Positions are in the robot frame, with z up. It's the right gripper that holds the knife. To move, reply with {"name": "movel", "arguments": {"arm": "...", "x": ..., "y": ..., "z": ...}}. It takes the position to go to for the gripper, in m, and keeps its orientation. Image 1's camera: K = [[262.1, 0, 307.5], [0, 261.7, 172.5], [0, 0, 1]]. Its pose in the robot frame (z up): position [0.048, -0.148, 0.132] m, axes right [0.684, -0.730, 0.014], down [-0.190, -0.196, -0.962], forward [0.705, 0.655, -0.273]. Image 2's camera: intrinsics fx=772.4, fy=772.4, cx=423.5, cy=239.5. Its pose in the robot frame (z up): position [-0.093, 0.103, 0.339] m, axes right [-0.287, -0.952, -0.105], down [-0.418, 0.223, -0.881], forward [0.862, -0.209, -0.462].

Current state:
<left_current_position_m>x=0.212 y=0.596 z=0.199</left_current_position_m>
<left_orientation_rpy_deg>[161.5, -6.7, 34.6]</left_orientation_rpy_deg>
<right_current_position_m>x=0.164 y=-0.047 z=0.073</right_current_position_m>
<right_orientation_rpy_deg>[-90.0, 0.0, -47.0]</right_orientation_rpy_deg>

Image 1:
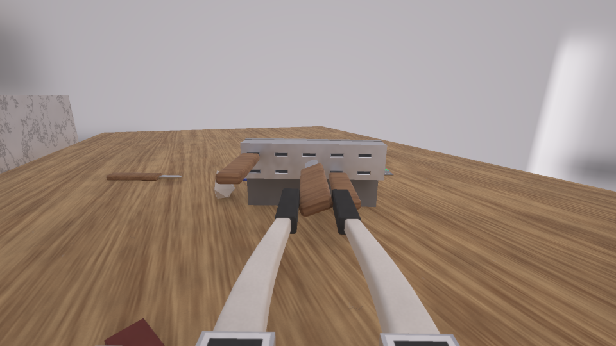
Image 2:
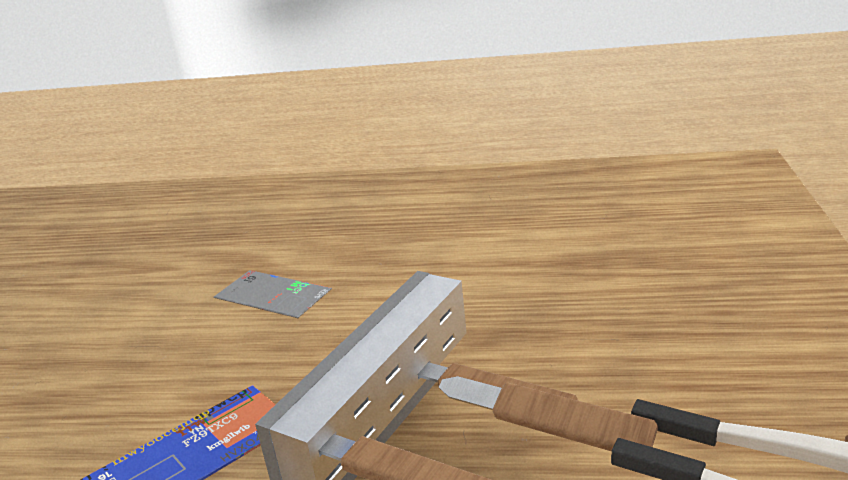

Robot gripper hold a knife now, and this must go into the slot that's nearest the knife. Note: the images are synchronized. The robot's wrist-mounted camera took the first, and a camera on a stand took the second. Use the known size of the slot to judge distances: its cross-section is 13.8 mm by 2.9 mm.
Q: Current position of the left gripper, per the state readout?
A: x=0.212 y=0.596 z=0.199

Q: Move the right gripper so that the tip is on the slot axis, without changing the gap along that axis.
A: {"name": "movel", "arguments": {"arm": "right", "x": 0.163, "y": -0.046, "z": 0.073}}
